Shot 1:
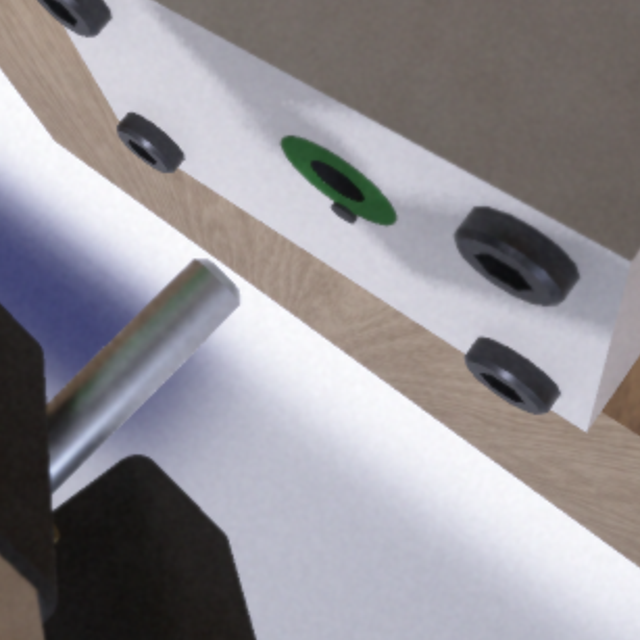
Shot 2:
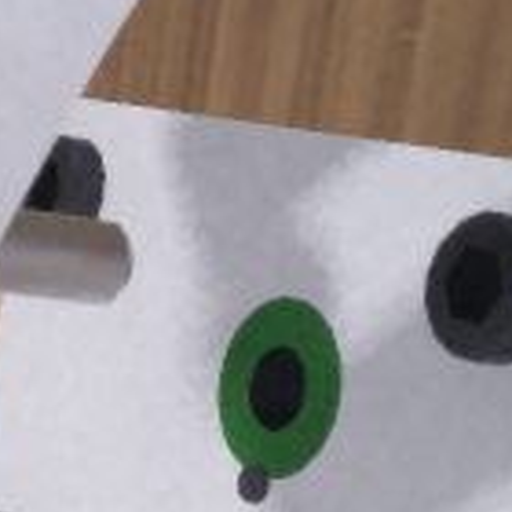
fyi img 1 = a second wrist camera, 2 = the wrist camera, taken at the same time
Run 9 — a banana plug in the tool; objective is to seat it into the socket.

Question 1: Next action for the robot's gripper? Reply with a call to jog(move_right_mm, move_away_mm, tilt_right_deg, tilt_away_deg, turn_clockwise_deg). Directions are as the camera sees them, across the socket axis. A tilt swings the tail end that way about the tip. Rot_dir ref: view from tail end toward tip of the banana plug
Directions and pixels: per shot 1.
jog(2.0, 4.5, 7, -3, 0)
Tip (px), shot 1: (223, 275)
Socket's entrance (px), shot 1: (337, 180)
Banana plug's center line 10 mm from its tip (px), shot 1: (107, 390)
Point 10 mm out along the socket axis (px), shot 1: (246, 296)
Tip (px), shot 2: (118, 265)
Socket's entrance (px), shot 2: (277, 388)
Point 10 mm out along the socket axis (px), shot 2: (110, 369)
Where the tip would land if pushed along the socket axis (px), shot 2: (296, 290)
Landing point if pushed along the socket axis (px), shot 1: (325, 146)

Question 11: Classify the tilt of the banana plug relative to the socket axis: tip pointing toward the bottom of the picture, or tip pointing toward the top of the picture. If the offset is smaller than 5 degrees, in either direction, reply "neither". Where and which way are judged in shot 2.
neither
